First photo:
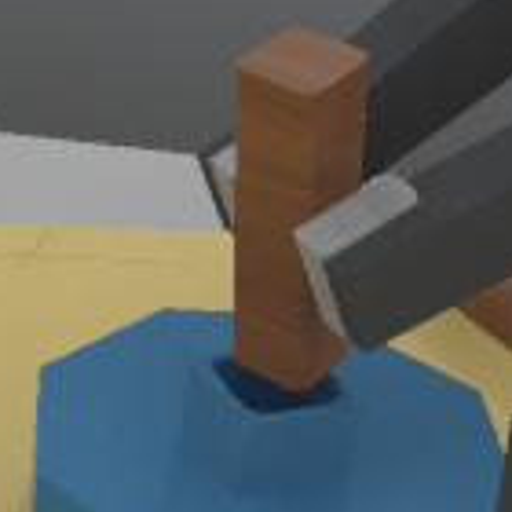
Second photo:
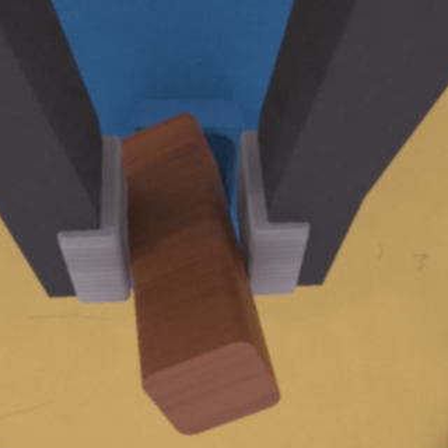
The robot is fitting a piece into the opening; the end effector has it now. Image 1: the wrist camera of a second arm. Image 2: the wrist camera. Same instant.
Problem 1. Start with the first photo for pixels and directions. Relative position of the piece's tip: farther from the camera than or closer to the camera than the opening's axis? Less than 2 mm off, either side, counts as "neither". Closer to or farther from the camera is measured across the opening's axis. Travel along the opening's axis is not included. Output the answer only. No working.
farther

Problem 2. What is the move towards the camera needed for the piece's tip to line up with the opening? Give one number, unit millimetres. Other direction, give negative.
+5.4

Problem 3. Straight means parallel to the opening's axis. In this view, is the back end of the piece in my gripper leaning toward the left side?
Yes

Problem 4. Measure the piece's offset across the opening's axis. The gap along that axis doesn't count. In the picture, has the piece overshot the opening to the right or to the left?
It has overshot to the right.

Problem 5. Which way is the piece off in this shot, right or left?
It's off to the right.

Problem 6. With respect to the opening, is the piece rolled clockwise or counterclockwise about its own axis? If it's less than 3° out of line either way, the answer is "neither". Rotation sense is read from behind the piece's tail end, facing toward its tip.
counterclockwise

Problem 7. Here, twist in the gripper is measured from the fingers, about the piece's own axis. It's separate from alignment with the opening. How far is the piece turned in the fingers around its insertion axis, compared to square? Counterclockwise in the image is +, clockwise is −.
21°

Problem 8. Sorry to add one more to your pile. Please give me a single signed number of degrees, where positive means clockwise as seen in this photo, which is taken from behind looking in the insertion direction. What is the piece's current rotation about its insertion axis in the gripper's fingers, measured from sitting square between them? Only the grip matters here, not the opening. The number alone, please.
-21

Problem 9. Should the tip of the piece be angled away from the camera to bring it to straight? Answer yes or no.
no

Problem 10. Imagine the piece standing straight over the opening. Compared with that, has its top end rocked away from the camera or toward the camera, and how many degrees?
Toward the camera, 9 degrees.
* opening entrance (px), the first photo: [275, 379]
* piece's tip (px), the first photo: [291, 354]
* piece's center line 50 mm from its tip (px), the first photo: [301, 72]
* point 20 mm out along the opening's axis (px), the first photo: [294, 265]
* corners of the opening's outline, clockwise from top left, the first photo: [206, 360], [295, 345], [346, 398], [254, 415]
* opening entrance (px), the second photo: [189, 177]
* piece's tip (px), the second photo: [170, 157]
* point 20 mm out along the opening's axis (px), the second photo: [195, 230]
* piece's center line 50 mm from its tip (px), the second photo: [211, 379]
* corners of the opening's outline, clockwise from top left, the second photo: [143, 135], [234, 135], [231, 215], [147, 217]
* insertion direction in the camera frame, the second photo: [-0.10, -0.57, 0.82]
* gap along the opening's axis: 1.6 mm
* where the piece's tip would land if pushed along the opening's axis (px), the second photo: [169, 154]
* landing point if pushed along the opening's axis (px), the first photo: [289, 363]

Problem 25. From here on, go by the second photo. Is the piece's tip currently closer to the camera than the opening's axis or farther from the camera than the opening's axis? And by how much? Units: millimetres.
closer, 4.7 mm

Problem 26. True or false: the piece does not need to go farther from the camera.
False
